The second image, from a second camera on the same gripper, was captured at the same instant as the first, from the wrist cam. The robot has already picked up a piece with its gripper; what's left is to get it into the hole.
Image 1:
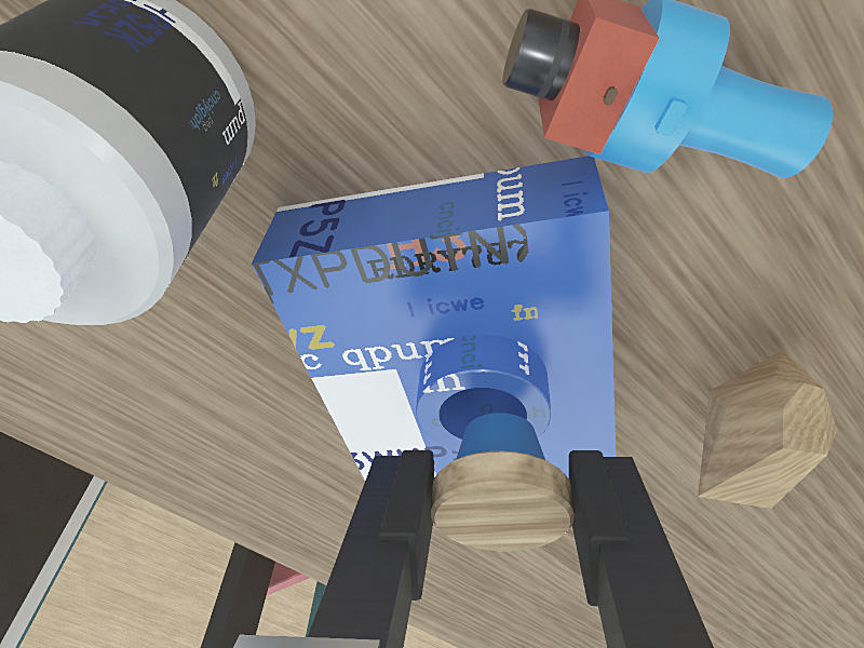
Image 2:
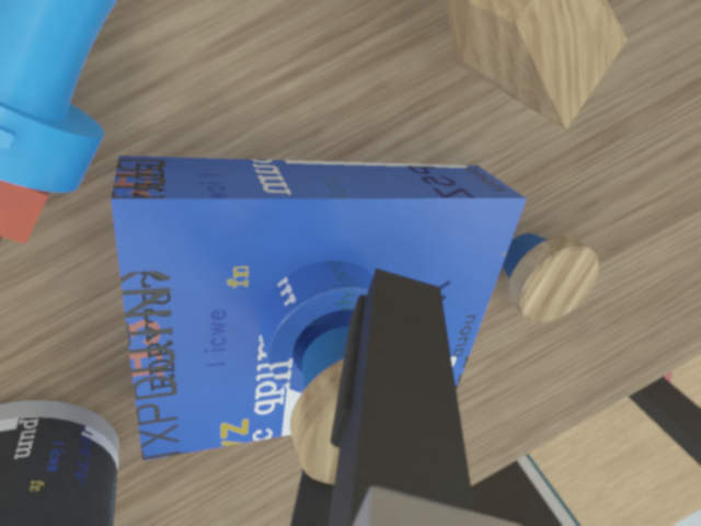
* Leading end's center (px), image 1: (499, 433)
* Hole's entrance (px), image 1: (482, 416)
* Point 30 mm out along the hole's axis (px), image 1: (482, 513)
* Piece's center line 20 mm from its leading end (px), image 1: (501, 503)
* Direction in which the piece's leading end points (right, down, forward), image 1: [0.06, -0.71, 0.70]
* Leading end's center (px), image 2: (337, 355)
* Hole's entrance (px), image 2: (337, 345)
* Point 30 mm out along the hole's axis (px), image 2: (377, 434)
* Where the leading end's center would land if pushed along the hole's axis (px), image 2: (327, 332)
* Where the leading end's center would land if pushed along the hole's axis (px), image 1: (499, 407)
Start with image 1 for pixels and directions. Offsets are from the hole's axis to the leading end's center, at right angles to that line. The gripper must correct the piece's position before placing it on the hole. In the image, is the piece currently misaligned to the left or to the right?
To the right
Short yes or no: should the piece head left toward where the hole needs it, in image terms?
Yes
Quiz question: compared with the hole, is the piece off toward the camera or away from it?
Toward it
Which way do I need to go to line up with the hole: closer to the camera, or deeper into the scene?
Deeper into the scene.
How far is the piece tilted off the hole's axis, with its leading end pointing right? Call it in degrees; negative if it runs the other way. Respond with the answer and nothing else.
0
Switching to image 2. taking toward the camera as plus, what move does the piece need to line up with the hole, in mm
-6.3 mm
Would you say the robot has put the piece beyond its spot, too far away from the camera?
No
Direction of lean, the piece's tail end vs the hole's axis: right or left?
Right
